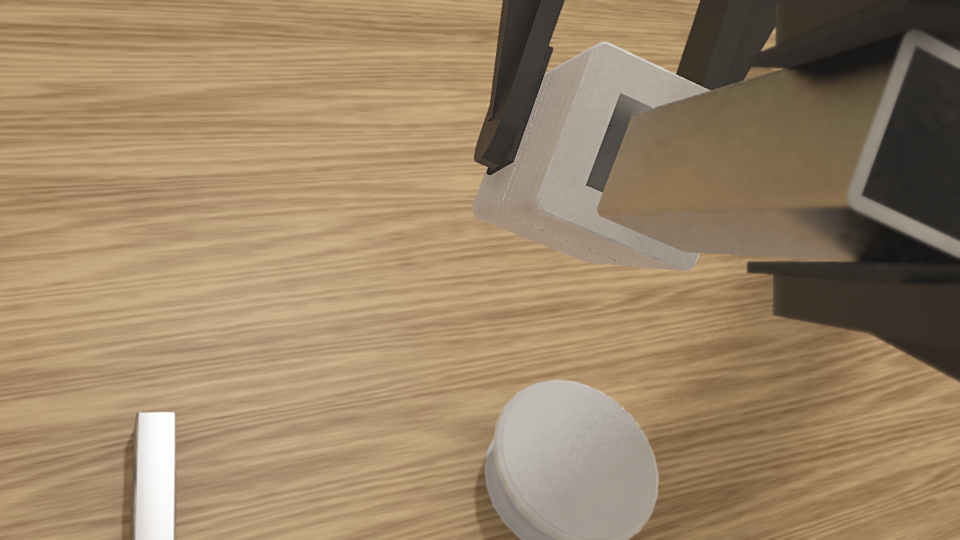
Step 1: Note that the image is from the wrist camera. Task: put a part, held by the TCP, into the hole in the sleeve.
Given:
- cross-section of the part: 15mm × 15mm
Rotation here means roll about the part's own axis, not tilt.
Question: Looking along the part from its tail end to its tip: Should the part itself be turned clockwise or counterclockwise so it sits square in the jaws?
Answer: Counterclockwise
